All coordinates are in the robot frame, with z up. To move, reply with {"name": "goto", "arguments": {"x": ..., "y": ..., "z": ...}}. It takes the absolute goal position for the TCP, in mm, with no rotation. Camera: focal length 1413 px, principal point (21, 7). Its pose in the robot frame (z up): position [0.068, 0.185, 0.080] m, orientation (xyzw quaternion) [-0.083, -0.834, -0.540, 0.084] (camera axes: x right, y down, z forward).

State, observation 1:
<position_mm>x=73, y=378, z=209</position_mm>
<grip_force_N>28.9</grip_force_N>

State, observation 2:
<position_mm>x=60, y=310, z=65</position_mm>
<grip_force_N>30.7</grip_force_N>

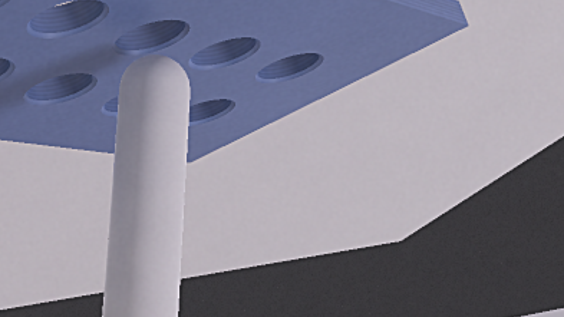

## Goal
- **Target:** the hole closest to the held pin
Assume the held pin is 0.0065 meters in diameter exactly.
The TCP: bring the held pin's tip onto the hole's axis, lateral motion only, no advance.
{"name": "goto", "arguments": {"x": 60, "y": 310, "z": 65}}
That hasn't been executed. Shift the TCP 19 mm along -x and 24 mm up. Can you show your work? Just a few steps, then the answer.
Now at x=60, y=310, z=65
Move by x=-19, y=0, z=24
x: 60 - 19 = 41
y: 310 + 0 = 310
z: 65 + 24 = 89
Answer: {"name": "goto", "arguments": {"x": 41, "y": 310, "z": 89}}
